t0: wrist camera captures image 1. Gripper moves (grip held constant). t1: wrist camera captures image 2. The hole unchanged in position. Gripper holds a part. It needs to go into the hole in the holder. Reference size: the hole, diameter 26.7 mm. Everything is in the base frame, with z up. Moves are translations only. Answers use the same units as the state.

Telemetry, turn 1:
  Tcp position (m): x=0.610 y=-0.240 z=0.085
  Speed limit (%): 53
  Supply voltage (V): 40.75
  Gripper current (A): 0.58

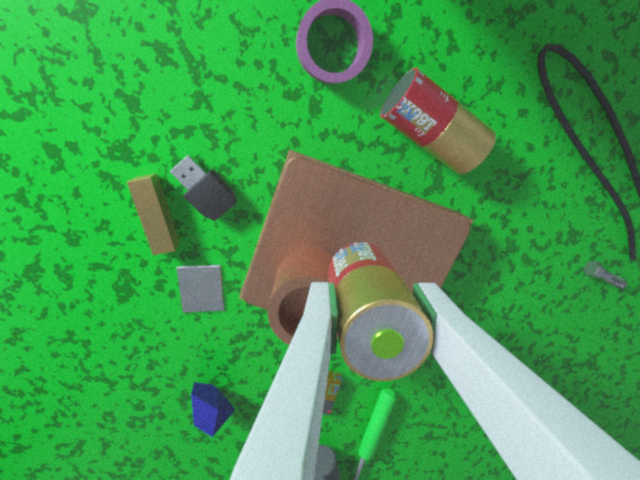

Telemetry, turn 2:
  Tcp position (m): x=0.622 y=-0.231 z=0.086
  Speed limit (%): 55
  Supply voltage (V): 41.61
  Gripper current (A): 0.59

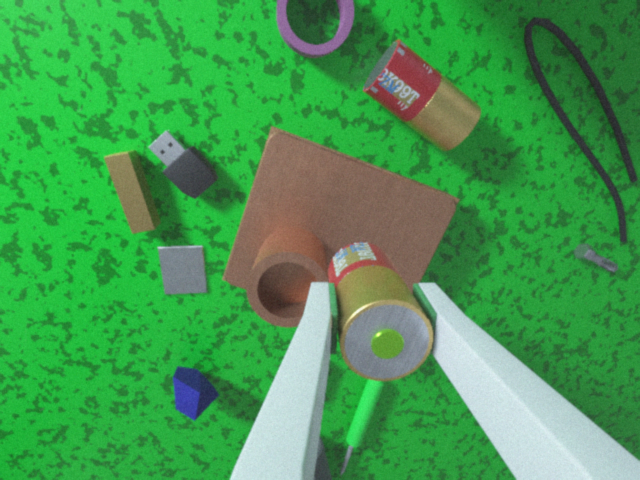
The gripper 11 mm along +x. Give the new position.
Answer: x=0.633 y=-0.231 z=0.086
